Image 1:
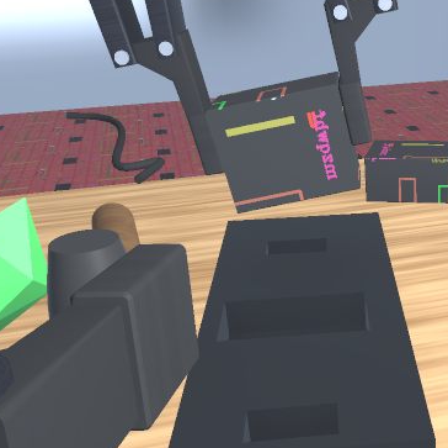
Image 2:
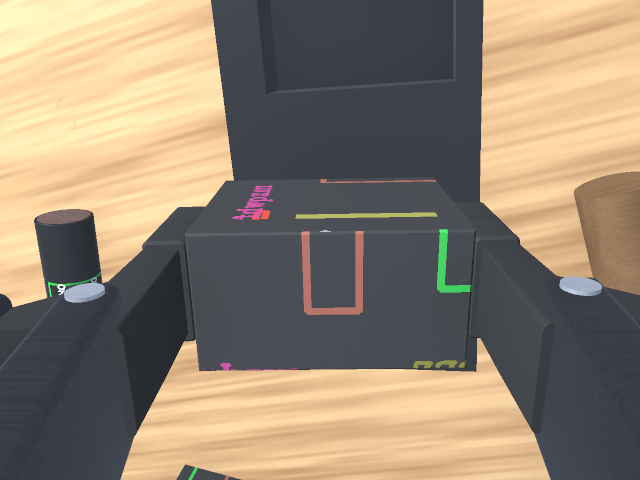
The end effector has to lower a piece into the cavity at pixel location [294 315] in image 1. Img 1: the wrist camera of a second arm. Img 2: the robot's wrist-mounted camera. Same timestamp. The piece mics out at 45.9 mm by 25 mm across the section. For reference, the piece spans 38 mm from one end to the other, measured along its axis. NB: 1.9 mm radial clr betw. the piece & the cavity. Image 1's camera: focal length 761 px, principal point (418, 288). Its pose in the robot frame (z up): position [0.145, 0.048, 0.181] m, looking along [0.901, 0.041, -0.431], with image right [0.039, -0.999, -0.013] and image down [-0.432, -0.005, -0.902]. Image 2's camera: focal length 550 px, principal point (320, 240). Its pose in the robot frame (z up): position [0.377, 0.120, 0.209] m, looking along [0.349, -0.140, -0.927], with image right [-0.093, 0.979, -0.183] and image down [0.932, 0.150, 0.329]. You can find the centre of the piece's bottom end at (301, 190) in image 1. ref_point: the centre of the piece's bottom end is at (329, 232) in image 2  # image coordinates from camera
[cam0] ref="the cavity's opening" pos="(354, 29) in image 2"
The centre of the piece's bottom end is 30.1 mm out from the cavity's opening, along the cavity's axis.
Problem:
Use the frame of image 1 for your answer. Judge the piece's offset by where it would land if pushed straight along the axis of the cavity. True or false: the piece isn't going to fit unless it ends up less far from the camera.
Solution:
True
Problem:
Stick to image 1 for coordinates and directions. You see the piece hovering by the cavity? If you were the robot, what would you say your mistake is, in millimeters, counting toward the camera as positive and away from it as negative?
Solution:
-44 mm
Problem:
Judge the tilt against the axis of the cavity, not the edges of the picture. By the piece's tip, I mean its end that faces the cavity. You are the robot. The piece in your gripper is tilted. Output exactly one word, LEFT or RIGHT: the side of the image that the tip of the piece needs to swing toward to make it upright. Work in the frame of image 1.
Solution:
LEFT
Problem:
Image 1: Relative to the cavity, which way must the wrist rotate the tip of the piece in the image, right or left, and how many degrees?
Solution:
Left, 10 degrees
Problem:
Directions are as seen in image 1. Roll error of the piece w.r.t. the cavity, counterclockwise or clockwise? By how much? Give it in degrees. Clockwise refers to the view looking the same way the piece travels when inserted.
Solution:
Clockwise, 3°
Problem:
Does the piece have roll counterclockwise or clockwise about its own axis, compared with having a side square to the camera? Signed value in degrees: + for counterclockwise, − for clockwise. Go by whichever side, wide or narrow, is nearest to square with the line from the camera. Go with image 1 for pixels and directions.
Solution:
-8
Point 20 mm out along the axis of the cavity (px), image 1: (289, 261)
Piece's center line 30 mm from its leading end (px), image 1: (280, 112)
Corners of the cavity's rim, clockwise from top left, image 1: (224, 301), (364, 292), (370, 329), (216, 341)
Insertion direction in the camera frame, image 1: [0.01, 0.90, 0.43]
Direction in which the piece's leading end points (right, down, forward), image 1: [0.18, 0.88, 0.44]
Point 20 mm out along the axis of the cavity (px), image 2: (343, 26)
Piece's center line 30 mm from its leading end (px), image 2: (330, 284)
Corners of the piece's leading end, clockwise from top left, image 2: (226, 180), (432, 176), (427, 280), (234, 283)
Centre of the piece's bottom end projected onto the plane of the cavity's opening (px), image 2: (347, 198)
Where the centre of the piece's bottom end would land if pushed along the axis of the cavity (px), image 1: (307, 263)
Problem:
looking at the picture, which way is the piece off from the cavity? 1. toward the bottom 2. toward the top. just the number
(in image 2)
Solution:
1
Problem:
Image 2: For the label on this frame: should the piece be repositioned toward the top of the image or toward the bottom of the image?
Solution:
Top
